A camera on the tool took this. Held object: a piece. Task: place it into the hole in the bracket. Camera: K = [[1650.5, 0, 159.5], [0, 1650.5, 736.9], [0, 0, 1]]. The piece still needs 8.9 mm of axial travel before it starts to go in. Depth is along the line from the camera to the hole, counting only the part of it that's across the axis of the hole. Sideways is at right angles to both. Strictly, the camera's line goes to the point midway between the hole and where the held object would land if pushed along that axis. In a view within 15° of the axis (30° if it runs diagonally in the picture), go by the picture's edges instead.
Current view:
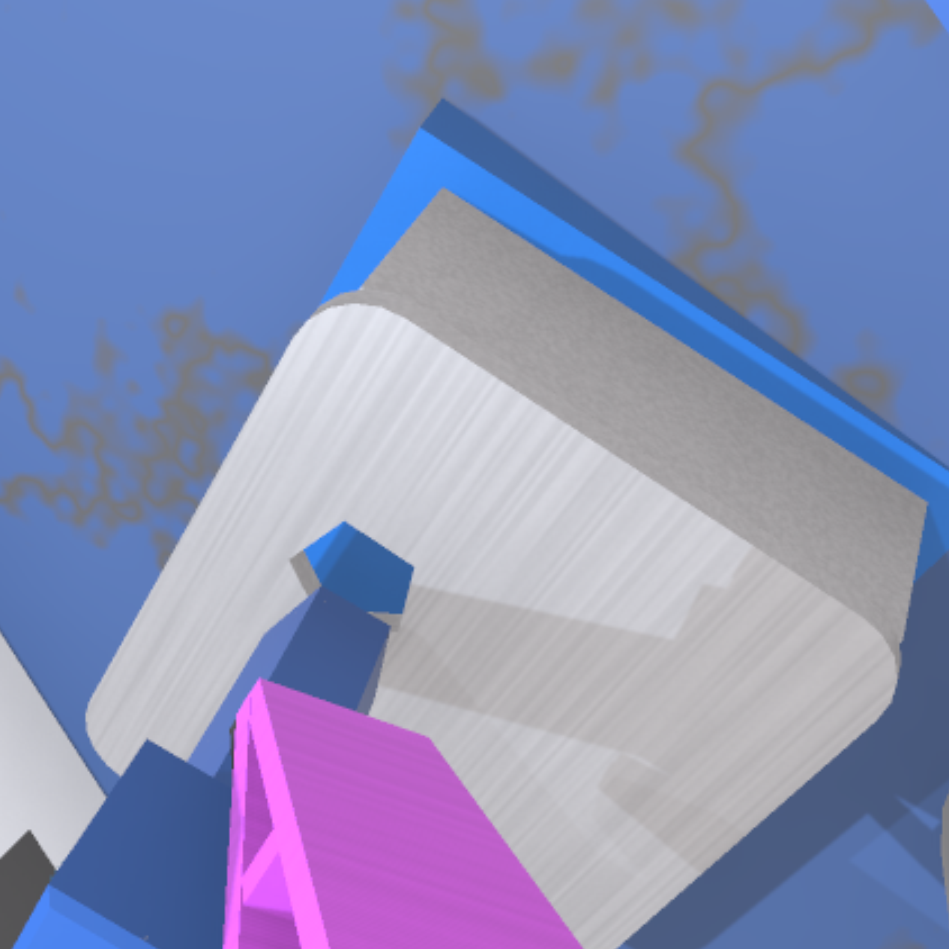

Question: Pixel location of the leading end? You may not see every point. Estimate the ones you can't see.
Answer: (329, 649)
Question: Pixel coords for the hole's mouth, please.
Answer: (353, 581)
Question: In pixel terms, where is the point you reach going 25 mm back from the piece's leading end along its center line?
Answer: (290, 728)
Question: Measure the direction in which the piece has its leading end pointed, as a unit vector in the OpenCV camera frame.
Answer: [0.26, -0.40, 0.88]
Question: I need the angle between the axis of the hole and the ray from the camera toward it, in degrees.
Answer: 38
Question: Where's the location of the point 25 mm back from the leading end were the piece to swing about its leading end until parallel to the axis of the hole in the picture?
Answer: (255, 769)
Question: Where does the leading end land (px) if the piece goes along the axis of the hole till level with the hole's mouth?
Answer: (352, 611)
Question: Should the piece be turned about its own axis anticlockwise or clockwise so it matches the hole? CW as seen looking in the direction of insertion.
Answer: clockwise
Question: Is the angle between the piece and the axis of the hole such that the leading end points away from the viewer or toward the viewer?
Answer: away
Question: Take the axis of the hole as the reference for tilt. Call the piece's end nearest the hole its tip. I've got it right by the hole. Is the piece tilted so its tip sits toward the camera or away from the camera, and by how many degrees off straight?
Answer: Tip away from the camera, 17°
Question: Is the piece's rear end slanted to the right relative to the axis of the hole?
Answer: yes
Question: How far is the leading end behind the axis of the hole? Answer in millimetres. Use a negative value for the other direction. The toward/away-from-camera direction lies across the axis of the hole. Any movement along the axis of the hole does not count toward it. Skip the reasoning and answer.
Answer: +4
